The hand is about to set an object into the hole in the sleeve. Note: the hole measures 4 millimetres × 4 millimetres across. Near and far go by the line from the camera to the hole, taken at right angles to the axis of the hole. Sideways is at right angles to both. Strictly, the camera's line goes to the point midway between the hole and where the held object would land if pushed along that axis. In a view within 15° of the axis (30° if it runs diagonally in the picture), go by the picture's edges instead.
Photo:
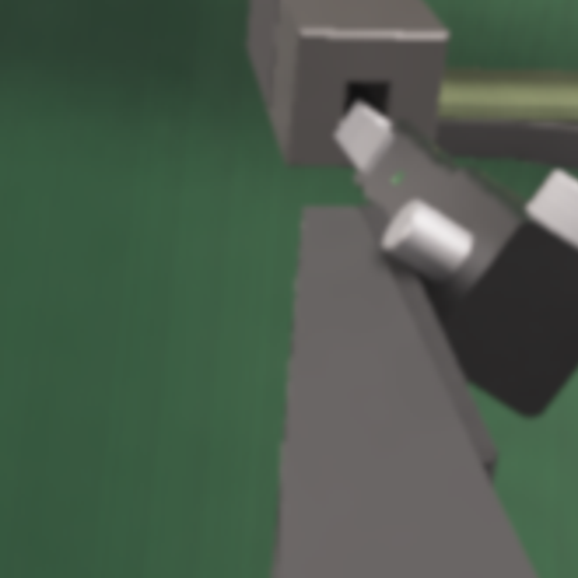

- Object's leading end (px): (362,129)
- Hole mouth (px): (366,102)
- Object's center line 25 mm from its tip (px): (415,189)
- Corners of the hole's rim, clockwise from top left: (346,81), (390,82), (385,123), (342,121)
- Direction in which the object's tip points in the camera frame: [0.11, -0.16, 0.98]
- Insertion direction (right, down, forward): [0.07, -0.36, 0.93]
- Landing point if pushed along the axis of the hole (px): (350,103)
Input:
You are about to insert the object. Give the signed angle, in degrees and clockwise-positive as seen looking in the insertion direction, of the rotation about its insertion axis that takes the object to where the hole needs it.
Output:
-31°
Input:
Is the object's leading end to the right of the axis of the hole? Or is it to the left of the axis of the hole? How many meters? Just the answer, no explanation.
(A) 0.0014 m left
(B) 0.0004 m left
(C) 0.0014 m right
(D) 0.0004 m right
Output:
A
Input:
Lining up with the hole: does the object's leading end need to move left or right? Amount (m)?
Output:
0.0014 m right
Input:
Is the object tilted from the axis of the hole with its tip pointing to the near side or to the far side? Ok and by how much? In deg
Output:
11° to the far side
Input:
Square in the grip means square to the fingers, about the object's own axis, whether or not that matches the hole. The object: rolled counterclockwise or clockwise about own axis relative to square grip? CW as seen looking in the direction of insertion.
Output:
Clockwise
